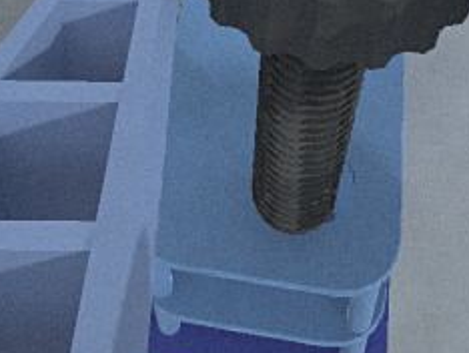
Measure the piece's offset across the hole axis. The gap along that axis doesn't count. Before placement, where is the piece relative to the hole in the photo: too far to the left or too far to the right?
It's too far to the left.

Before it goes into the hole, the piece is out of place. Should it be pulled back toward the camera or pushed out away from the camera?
Pushed out

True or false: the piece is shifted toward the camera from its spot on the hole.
True

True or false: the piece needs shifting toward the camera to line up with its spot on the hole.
False

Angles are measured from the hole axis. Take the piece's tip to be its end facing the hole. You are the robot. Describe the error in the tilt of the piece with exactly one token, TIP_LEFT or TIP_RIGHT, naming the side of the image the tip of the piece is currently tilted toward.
TIP_LEFT

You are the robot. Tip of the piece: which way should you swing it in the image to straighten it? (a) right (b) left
a

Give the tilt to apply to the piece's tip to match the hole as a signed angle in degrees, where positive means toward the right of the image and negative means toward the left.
+2°
